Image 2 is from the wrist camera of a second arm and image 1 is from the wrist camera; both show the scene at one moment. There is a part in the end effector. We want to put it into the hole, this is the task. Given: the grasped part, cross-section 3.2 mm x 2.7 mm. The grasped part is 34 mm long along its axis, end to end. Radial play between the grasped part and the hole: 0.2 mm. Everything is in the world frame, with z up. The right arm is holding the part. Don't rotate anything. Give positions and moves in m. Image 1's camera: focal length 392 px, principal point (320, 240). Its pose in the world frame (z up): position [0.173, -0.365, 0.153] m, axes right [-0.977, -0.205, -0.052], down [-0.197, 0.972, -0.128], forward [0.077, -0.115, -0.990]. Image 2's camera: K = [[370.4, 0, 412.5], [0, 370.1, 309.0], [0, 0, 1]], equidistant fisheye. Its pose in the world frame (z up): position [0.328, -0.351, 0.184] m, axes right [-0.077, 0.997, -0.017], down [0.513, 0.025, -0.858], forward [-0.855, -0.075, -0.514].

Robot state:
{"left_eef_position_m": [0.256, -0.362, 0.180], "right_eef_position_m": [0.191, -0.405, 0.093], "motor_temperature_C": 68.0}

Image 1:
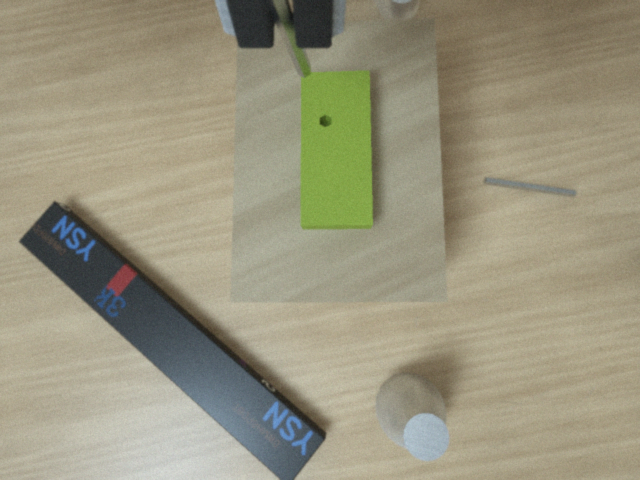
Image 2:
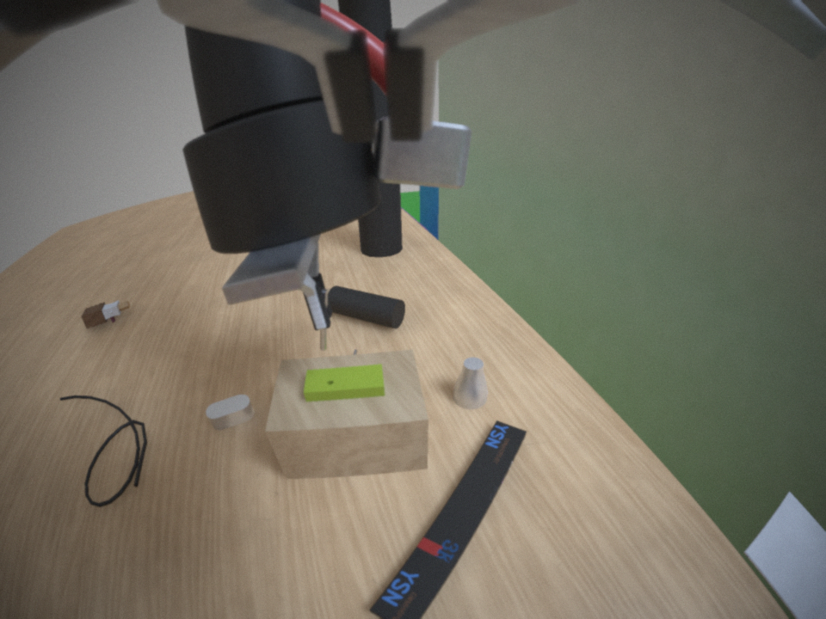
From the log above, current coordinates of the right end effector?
[0.191, -0.405, 0.093]

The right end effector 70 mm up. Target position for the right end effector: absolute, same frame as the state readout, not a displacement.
[0.191, -0.405, 0.163]
